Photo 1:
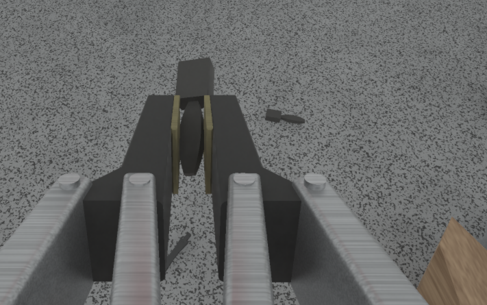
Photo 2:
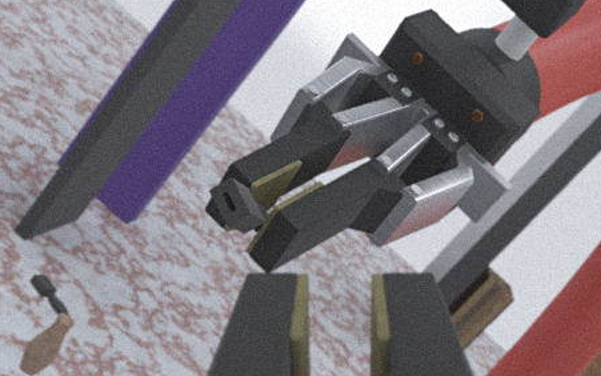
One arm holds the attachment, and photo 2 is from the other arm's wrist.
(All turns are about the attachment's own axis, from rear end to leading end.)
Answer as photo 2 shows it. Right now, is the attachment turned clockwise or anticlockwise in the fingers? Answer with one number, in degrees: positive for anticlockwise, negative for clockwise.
-16.4

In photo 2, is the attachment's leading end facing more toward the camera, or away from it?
Toward

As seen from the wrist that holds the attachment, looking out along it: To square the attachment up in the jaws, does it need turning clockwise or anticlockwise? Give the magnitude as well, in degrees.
Clockwise, 16.4°

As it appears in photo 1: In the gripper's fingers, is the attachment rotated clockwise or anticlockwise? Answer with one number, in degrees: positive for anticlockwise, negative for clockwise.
16.4

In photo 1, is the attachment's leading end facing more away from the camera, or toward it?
Away
